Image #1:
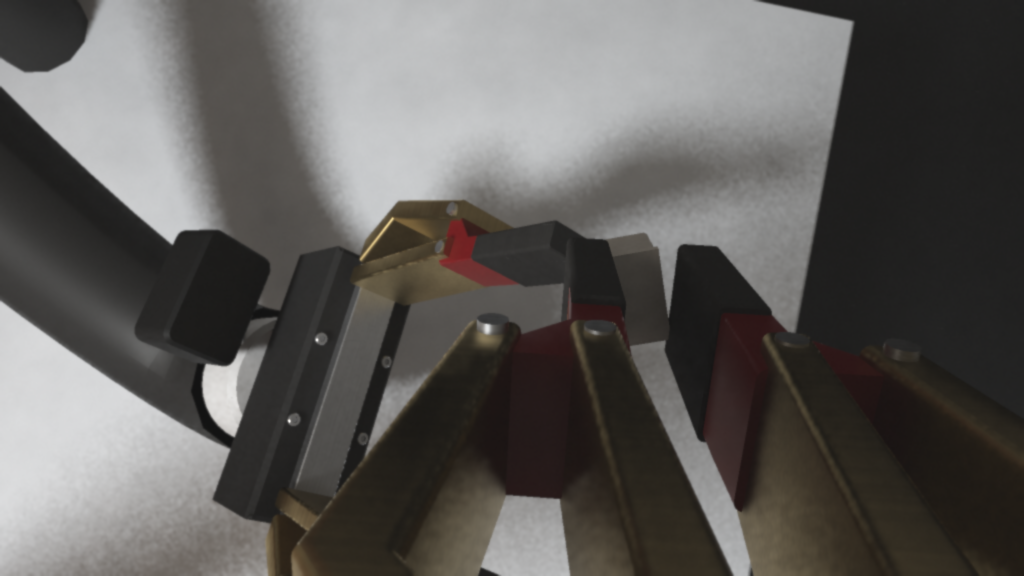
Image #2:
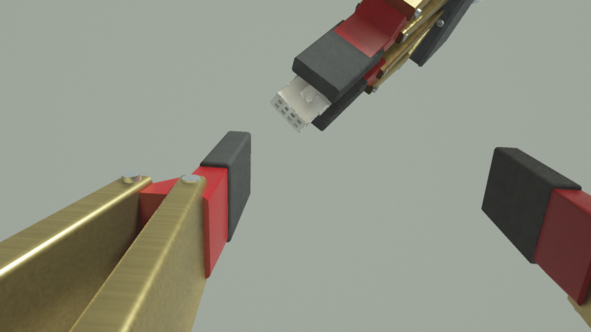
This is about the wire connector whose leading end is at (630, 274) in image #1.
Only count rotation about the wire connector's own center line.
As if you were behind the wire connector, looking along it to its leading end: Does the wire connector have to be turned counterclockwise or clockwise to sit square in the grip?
Clockwise
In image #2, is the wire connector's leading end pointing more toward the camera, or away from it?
Toward
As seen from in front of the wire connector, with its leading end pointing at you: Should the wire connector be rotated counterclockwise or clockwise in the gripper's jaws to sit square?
Counterclockwise
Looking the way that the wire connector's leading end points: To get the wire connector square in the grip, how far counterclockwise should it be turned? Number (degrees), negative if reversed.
-14
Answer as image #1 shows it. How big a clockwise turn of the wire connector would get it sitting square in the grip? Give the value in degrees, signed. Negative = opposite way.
14
